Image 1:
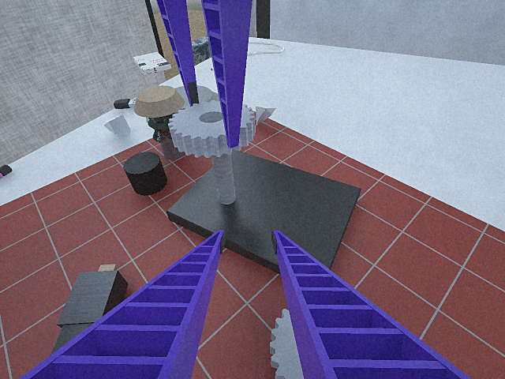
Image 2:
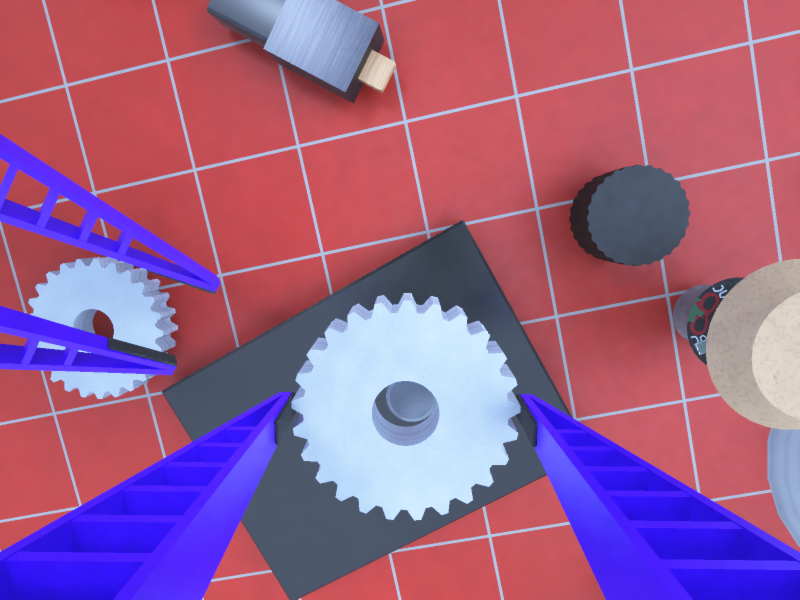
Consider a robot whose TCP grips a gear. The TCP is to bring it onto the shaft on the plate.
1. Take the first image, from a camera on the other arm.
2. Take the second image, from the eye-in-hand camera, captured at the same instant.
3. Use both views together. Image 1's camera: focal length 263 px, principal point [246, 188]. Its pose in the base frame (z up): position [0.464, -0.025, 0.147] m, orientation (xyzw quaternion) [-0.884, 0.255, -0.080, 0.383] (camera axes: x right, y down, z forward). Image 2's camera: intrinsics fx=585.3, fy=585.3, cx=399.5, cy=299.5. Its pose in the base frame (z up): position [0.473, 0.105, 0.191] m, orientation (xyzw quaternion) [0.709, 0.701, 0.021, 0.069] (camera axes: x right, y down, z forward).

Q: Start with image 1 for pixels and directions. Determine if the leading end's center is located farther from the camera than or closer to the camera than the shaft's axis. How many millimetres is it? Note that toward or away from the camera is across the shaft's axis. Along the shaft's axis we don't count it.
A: 1.8 mm closer

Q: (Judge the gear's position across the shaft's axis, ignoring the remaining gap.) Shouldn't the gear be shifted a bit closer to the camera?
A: No

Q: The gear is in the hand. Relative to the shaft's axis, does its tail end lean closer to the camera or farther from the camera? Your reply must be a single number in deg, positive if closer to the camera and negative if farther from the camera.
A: -3

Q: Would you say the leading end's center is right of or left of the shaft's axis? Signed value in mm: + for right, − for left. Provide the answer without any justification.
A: -1.9

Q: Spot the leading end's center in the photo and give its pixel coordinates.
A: [214, 134]

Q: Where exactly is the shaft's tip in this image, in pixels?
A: [219, 143]

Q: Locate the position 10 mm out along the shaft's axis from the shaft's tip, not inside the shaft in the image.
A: [217, 128]

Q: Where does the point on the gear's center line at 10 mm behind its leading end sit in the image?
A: [211, 118]

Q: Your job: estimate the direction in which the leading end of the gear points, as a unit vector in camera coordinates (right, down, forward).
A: [0.06, 0.76, 0.65]

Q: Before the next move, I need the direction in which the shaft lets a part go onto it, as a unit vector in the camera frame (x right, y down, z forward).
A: [0.05, 0.72, 0.69]

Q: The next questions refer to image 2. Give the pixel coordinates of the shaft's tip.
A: [411, 398]

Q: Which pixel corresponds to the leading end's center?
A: [405, 397]

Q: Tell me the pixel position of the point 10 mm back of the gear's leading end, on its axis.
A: [405, 412]

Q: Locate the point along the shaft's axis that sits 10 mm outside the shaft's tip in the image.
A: [409, 411]

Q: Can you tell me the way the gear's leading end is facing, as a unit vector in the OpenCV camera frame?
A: [0.01, -0.15, 0.99]

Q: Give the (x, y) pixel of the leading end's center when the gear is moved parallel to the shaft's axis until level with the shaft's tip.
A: [407, 387]

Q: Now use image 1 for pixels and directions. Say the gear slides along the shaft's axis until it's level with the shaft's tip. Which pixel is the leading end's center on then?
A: [216, 145]
